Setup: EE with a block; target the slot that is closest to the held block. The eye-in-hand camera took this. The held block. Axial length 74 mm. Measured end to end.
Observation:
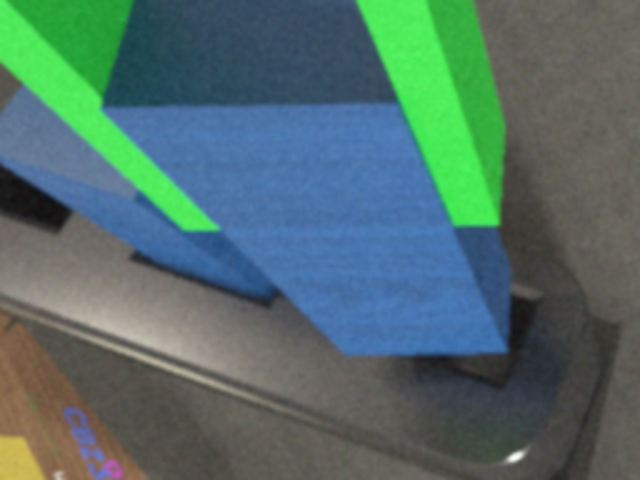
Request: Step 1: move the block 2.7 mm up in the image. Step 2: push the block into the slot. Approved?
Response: No. Swing the block's rear end 2° left and 3° down in the image, pivoting on its leading end. Turn it 21° clockwise, as seen from its rear end. Then make that move, and guide it straight in.
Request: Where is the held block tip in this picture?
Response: (430, 312)
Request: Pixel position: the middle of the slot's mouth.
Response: (446, 314)
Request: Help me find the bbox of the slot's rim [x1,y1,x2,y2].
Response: [358, 253, 534, 380]
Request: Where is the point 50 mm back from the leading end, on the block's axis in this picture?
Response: (341, 168)
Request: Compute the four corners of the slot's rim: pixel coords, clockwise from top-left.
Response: (396, 253), (534, 298), (499, 380), (358, 331)
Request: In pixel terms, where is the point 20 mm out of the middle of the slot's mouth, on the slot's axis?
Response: (416, 278)
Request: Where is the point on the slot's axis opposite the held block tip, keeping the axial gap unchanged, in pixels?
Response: (433, 298)
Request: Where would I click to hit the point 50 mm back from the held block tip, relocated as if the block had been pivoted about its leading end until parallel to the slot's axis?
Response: (320, 187)
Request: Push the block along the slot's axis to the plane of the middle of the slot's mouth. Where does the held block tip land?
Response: (444, 328)
